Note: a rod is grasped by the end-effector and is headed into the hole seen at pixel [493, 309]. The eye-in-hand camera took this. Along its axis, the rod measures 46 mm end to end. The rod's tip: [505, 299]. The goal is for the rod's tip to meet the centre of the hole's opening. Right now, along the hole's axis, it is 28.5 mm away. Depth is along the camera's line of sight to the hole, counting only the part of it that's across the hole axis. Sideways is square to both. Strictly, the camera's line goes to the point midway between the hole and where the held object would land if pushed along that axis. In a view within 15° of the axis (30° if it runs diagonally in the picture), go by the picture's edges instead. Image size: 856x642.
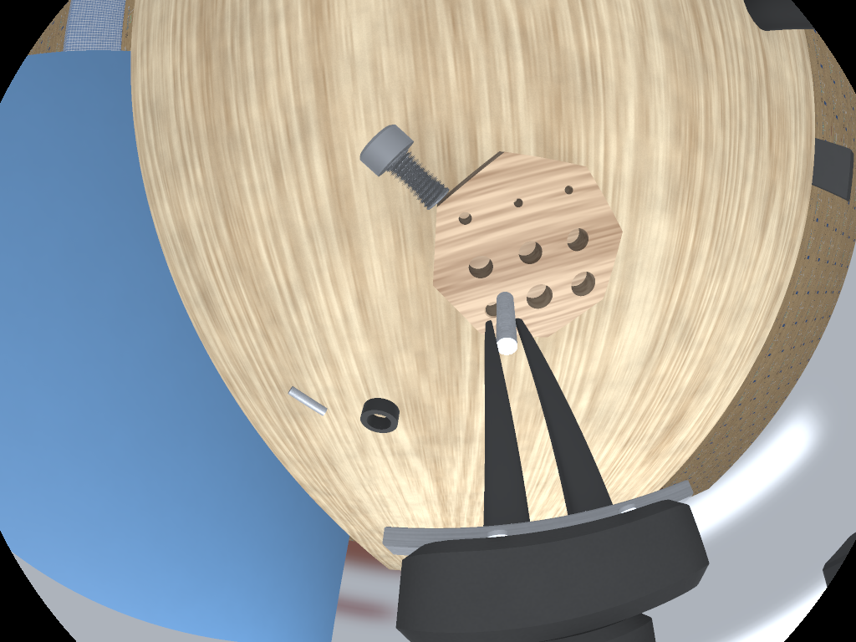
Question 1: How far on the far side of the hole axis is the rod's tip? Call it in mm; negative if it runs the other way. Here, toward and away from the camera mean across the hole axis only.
-22.7

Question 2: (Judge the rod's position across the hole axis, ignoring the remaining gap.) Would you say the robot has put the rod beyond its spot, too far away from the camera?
No

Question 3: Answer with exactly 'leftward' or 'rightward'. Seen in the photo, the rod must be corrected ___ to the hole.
leftward

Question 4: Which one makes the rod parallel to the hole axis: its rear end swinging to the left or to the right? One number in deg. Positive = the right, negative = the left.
8

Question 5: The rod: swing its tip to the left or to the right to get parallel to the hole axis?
left

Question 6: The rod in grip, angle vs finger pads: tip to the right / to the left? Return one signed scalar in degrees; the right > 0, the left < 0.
9
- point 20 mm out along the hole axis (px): [497, 325]
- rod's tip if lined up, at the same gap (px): [499, 332]
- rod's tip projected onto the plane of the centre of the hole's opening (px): [497, 279]
